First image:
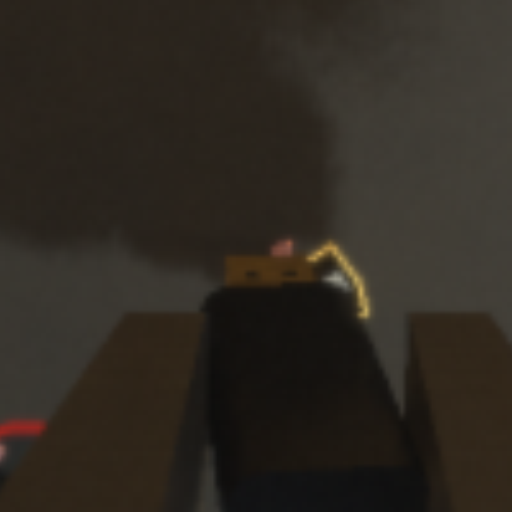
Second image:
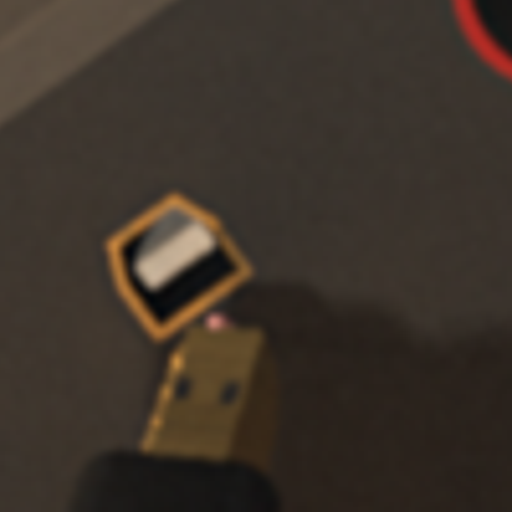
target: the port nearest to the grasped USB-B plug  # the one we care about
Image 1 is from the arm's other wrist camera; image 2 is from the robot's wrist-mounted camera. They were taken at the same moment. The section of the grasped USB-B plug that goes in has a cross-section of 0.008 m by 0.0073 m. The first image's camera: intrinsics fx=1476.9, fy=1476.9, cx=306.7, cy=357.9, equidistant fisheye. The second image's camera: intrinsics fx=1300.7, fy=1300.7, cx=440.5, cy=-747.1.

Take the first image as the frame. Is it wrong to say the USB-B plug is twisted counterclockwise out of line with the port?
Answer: Yes

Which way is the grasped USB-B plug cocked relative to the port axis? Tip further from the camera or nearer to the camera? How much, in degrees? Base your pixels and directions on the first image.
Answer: further, 0.1°

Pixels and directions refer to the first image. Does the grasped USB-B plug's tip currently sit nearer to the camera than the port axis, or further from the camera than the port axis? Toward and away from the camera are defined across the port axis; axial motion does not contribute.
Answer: nearer

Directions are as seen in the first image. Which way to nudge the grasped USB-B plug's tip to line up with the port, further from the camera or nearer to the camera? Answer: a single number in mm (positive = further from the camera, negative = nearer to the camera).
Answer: 3.6

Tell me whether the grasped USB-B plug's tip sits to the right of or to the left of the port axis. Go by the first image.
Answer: left
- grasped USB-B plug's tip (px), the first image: (266, 289)
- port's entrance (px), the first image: (319, 299)
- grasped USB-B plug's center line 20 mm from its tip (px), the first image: (286, 369)
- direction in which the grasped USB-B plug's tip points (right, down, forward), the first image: [-0.12, -0.39, 0.91]
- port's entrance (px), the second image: (173, 262)
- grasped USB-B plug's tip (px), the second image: (227, 372)
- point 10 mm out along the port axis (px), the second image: (146, 368)
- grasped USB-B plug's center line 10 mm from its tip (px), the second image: (188, 498)
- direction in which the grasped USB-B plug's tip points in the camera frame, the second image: [0.10, -0.01, 0.99]
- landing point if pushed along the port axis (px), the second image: (239, 305)
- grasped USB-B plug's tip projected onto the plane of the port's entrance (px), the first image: (266, 267)
